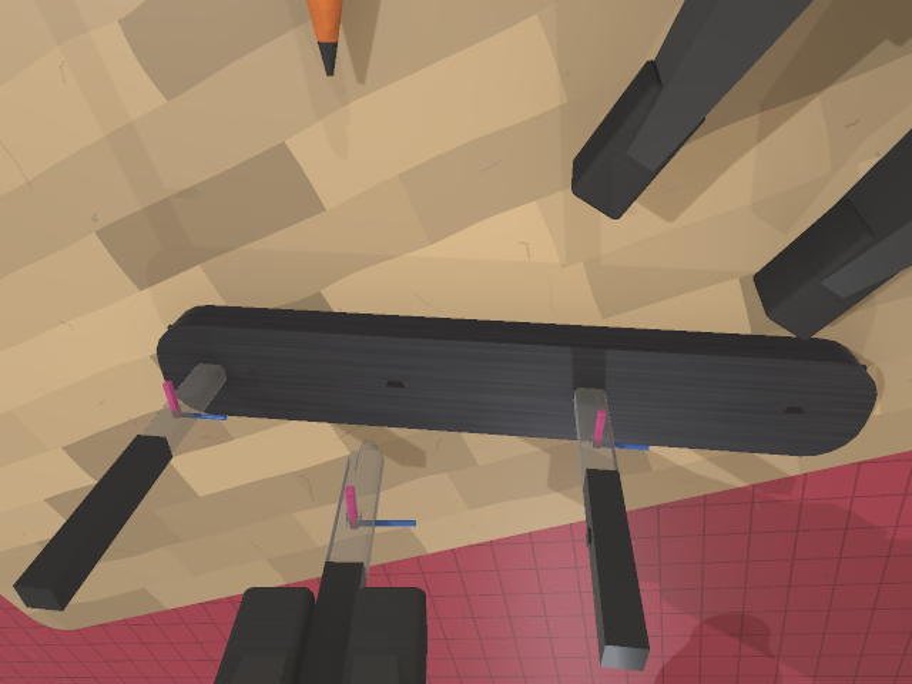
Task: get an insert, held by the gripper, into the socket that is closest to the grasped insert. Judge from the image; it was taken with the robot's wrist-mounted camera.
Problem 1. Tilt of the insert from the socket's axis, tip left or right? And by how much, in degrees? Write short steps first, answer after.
Tip at x=370, y=440
30 mm back along its center line: x=347, y=567
If it were straight, that would be at x=328, y=566
The difference has a component of 18.2 px right
At about 6.22 px/mm, that's 18.2 / 6.22 = 2.9 mm
Its tail end leans asin(2.9 / 30) = 6° that way, so its tip points left
Answer: 6° left
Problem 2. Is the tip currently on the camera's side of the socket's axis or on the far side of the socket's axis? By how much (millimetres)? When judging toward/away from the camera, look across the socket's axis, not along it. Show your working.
Tip at x=370, y=440, socket at x=395, y=384
Gap along the axis ≈ 20.5 mm
Pushed straight in, it lands at x=389, y=380
Its miss has a component of 1.6 px towards the camera
Scale that way ≈ 3.38 px/mm
Offset = 1.6 / 3.38 = 0.5 mm
Answer: 0.5 mm to the camera's side
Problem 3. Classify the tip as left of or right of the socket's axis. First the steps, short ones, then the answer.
Tip at x=370, y=440, socket at x=395, y=384
Gap along the axis ≈ 20.5 mm
Pushed straight in, it lands at x=389, y=380
Its miss has a component of 6.3 px left
Scale that way ≈ 4.32 px/mm
Offset = 6.3 / 4.32 = 1.5 mm
Answer: Left
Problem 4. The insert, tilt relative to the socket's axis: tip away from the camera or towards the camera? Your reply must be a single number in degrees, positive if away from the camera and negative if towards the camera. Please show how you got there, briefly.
If it were straight, the insert would be seen about 44° from end-on
It's seen about 43° from end-on
Its tail end leans 44 - 43 = 1° towards the camera, so its tip points away from the camera
Answer: 1
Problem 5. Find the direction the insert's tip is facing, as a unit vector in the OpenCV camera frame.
[0.00, -0.54, 0.84]
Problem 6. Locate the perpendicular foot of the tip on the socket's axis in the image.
x=376, y=444
